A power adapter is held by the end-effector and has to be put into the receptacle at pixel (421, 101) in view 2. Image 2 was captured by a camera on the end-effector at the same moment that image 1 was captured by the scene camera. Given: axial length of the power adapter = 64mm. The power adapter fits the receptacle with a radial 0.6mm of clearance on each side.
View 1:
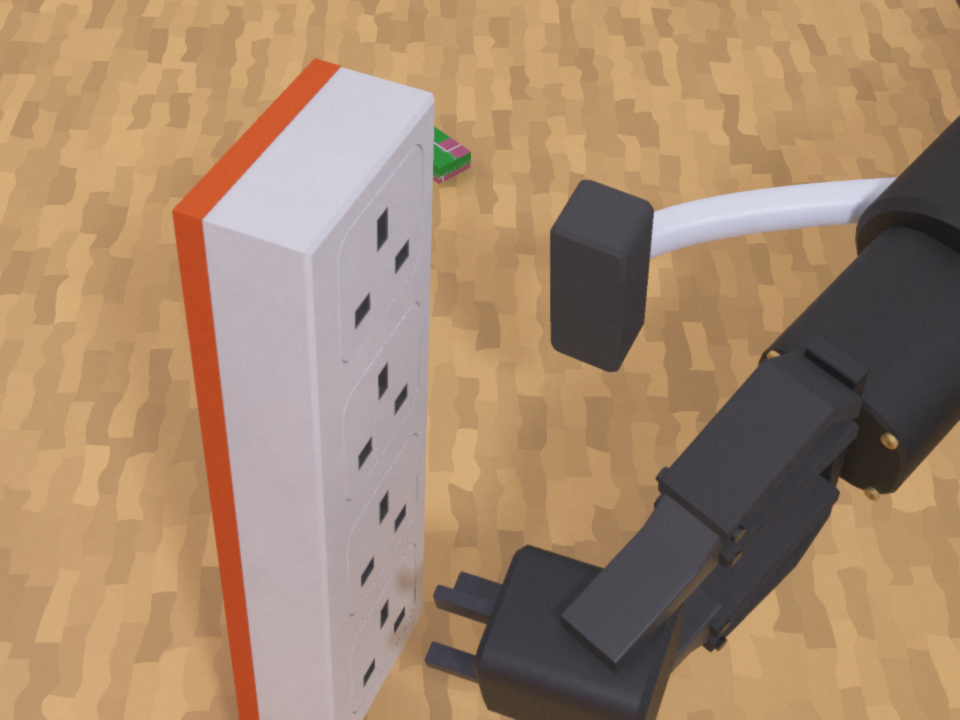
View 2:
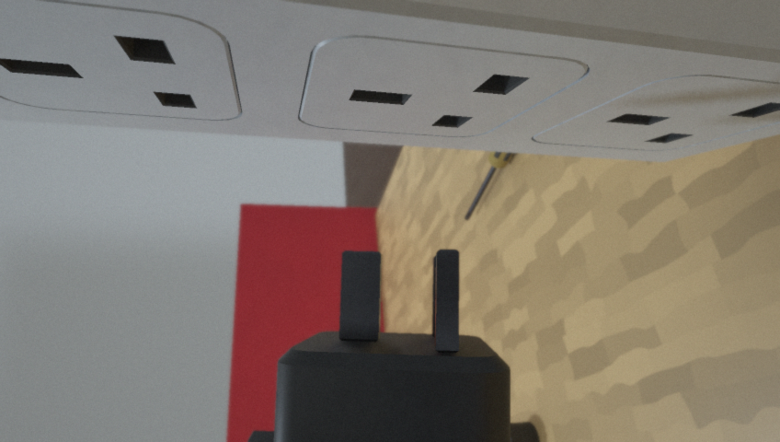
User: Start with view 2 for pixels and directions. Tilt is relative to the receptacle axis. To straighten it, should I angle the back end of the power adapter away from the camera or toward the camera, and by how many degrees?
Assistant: Away from the camera, 2 degrees
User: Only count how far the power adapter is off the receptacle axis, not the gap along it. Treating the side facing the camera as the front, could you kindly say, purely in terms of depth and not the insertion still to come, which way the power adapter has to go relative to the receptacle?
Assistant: Toward the front
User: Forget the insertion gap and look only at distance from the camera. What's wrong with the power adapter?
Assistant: Too far from the camera.
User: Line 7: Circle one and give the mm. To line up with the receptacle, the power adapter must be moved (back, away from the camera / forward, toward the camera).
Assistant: Forward, toward the camera, 18.4 mm
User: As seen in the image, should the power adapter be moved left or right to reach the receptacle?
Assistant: Right
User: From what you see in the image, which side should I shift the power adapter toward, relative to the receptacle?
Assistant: The right
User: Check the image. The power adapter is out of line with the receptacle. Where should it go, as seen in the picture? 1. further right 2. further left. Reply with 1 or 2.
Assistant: 1
